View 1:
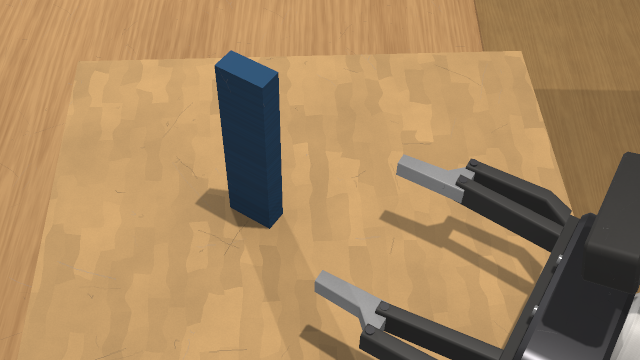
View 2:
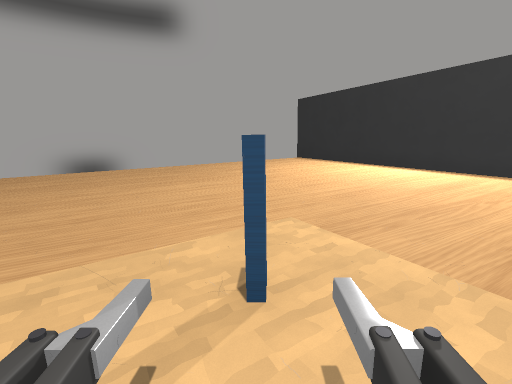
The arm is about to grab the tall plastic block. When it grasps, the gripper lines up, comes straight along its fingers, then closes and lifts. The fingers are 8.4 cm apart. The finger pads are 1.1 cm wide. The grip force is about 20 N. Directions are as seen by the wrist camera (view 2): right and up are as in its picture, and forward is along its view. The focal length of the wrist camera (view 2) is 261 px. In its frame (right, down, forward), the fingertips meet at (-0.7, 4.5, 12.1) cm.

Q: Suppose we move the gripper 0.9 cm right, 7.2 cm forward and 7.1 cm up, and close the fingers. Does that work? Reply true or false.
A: true

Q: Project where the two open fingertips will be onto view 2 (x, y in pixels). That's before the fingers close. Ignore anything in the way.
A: (202, 157) and (316, 155)

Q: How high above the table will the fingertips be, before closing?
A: 10.3 cm

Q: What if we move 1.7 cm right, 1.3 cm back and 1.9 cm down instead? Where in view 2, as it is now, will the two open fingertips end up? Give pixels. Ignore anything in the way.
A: (180, 347) and (384, 347)

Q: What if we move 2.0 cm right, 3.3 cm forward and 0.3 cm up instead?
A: (207, 264) and (350, 262)

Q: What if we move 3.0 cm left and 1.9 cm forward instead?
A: (109, 276) and (265, 274)

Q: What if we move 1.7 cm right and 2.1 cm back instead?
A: (173, 309) and (394, 308)

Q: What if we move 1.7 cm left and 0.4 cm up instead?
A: (115, 281) and (296, 279)

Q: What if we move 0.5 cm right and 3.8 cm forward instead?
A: (184, 266) and (322, 264)

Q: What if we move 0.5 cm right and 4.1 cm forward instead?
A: (185, 265) and (321, 263)

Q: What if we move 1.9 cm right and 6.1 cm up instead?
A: (192, 158) and (375, 154)
